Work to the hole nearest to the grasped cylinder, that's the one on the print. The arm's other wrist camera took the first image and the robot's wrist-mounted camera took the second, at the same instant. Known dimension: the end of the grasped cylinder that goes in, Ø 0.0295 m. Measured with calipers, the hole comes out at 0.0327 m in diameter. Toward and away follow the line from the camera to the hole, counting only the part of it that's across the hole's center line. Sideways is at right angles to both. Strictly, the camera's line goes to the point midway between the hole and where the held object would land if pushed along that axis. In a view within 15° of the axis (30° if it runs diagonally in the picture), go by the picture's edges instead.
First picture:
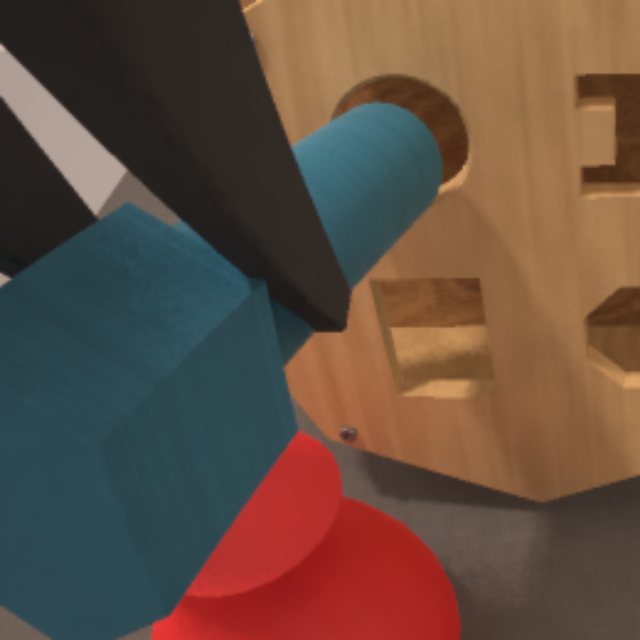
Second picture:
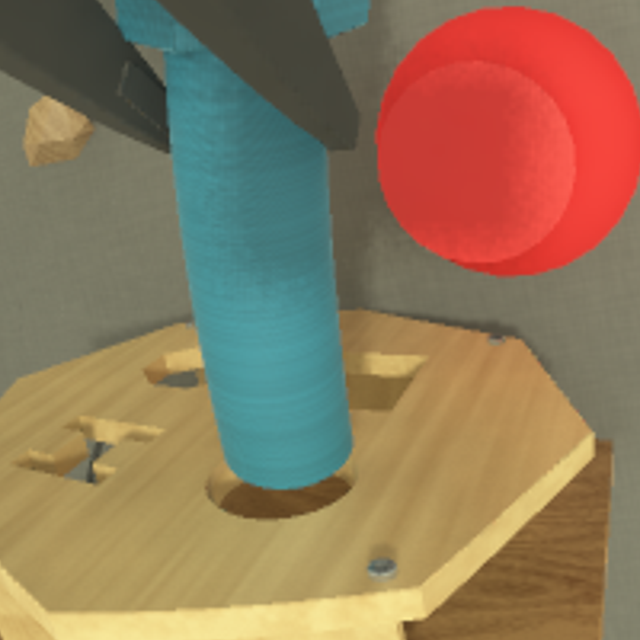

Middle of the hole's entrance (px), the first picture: x=399, y=144
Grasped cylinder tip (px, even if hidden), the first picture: x=384, y=162
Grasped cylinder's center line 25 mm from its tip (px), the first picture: x=340, y=198
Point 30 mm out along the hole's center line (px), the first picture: x=362, y=207
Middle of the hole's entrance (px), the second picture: x=281, y=477
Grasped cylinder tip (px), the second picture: x=289, y=452
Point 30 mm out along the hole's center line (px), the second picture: x=259, y=351
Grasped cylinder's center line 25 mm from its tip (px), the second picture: x=272, y=356
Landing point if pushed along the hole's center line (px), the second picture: x=293, y=474
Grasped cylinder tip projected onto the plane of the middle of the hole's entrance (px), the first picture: x=391, y=152
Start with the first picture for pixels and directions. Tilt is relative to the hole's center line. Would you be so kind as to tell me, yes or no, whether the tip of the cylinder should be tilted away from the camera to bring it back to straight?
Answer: No
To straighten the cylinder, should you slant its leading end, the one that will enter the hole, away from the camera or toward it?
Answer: toward
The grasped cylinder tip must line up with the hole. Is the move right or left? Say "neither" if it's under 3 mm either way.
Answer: neither
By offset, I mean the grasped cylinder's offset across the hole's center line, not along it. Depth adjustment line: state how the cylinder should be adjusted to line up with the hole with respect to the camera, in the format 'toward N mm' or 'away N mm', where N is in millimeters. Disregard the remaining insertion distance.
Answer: toward 2.9 mm
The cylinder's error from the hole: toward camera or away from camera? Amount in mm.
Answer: Away from camera, 2.9 mm.
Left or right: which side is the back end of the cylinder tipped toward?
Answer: Left
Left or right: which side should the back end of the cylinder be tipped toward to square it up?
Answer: Right
